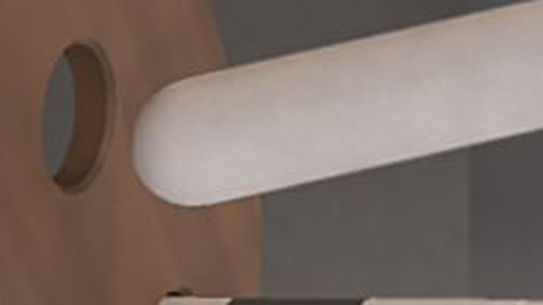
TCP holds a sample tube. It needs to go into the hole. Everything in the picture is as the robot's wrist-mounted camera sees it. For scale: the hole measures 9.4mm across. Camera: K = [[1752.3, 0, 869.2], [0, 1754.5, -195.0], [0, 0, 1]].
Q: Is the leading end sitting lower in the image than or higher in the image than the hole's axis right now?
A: Lower

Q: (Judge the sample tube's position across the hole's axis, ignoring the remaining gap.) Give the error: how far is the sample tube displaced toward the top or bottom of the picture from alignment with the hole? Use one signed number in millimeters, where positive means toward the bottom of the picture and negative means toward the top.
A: +3 mm
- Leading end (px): (136, 155)
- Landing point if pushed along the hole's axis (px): (95, 154)

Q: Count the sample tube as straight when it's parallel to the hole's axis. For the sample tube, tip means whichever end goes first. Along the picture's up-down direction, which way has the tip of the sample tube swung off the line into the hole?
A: Downward
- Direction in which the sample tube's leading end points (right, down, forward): [-0.97, 0.21, -0.07]
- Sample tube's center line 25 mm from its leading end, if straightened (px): (508, 157)
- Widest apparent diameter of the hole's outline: 145 px
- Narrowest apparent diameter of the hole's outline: 68 px

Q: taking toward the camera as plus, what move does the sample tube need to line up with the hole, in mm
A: +3 mm

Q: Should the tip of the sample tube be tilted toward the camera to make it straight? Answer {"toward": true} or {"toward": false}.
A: {"toward": false}

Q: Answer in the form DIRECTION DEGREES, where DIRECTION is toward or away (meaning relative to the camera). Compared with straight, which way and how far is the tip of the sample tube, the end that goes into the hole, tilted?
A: toward 3.6
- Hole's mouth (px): (80, 115)
